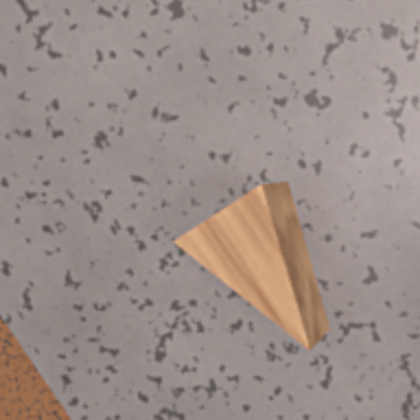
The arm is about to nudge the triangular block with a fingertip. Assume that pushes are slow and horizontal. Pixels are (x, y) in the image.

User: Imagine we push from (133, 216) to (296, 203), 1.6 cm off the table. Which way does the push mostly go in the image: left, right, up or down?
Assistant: right

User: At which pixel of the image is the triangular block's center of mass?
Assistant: (263, 254)

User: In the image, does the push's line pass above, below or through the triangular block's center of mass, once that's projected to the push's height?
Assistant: Above it

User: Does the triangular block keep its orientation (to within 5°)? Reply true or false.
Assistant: false
